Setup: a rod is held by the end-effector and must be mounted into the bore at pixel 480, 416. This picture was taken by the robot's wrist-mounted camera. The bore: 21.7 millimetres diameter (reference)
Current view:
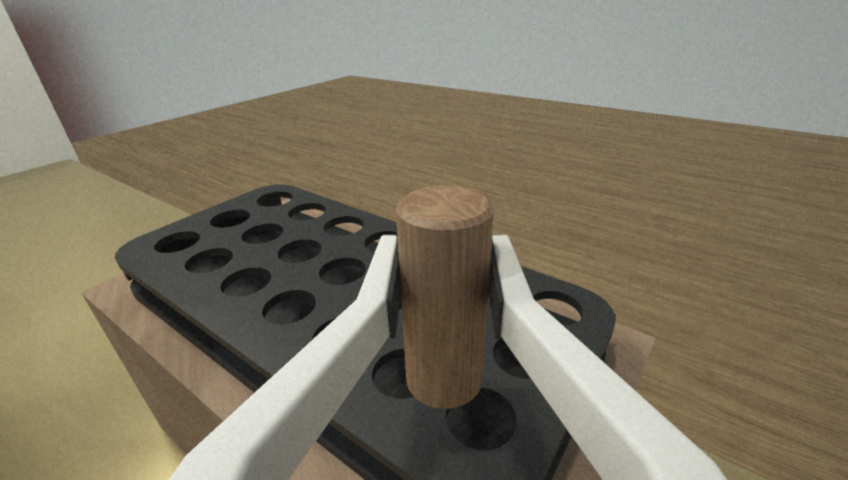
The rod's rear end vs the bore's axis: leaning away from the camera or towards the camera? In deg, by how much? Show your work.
If it were straight, the rod would be seen about 40° from end-on
It's seen about 42° from end-on
Its rear end leans 42 - 40 = 2° away from the camera, so its leading end points towards the camera
=> 2° away

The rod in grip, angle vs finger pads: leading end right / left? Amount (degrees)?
0°

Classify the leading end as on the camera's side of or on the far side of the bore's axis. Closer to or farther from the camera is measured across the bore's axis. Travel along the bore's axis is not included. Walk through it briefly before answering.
Leading end at (444, 379), bore at (480, 416)
Gap along the axis ≈ 18.0 mm
Pushed straight in, it lands at (444, 419)
Its miss has a component of 4.9 px towards the camera
Scale that way ≈ 2.89 px/mm
Offset = 4.9 / 2.89 = 1.7 mm
=> Camera's side

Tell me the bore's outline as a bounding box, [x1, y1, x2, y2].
[445, 387, 516, 450]

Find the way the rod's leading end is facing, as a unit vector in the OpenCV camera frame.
[0.01, 0.87, 0.50]

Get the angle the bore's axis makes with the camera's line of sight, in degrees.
35

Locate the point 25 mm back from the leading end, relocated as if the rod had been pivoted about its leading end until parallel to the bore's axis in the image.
(443, 312)
